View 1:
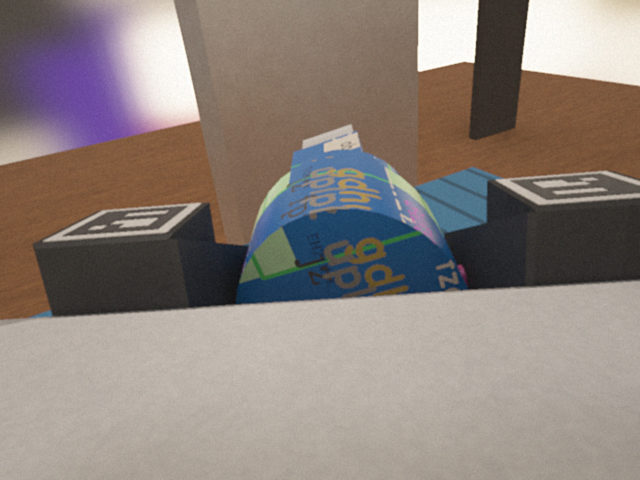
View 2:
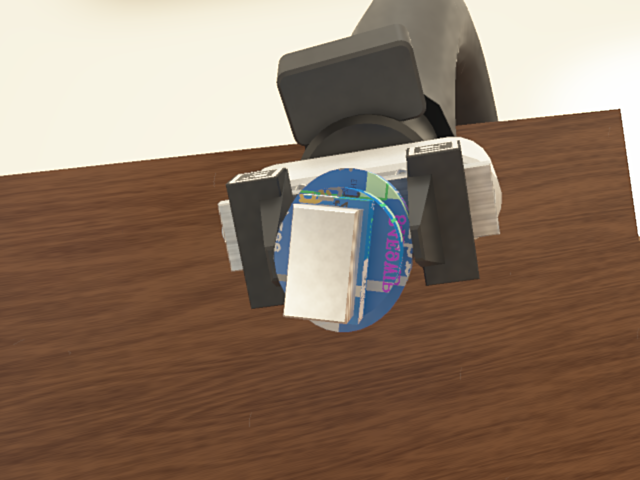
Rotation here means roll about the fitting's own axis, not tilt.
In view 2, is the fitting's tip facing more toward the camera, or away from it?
toward
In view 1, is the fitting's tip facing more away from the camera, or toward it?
away
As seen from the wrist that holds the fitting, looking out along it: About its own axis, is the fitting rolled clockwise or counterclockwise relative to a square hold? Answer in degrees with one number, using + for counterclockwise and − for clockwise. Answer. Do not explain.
14
